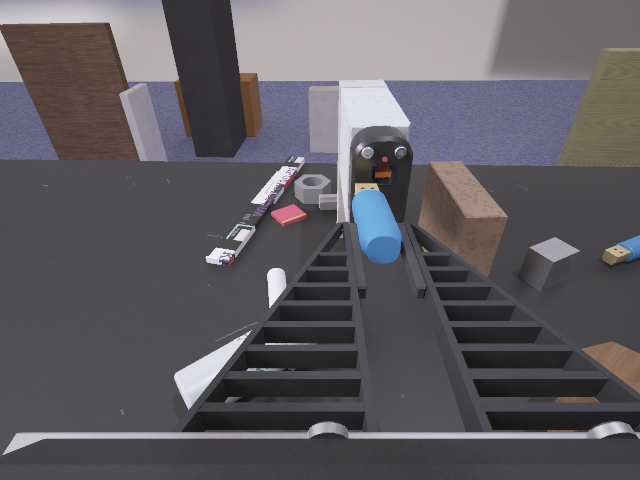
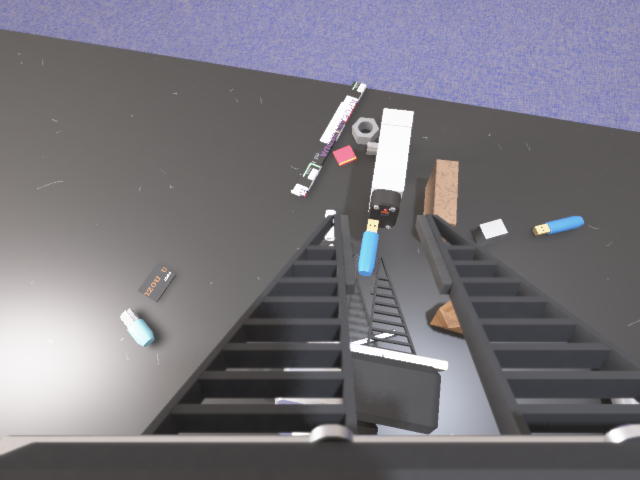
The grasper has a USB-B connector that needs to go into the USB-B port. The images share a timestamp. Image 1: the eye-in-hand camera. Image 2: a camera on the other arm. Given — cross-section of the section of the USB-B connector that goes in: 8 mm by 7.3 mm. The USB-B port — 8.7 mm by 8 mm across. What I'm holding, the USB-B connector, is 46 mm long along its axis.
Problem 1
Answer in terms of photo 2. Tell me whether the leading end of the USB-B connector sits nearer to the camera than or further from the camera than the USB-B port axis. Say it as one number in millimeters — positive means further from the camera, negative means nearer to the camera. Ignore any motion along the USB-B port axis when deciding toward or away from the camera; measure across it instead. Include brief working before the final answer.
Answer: Photo 2: leading end at (373, 222), USB-B port at (384, 213)
Photo 1: leading end at (365, 192), USB-B port at (383, 175)
Let g be the gap along the axis, d the offset away from photo 2's camera, and s the offset to the right in photo 2
s ≈ -7.8 mm
In photo 2 it looks 7.9 mm out along the axis: 0.9 g + 0.44 d + 0.01 s = 7.9
In photo 1 it looks 3.6 mm out along the axis: 0.46 g + 0.83 d + 0.31 s = 3.6
Solving: g = 7.3 mm, d = 3.2 mm
=> +3.2
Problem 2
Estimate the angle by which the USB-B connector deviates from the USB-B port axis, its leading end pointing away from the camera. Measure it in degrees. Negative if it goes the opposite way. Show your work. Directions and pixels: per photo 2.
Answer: If it were straight, the USB-B connector would be seen about 65° from end-on
It's seen about 57° from end-on
Its rear end leans 65 - 57 = 8° nearer to the camera, so its leading end points further from the camera
=> +8
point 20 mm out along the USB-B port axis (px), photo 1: (391, 200)
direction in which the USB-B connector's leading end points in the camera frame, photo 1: [0.01, -0.46, 0.89]
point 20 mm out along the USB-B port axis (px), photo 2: (381, 236)
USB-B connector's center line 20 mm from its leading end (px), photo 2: (369, 243)
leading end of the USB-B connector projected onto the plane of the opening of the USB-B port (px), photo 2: (374, 213)
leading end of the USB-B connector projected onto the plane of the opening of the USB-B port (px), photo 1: (363, 183)
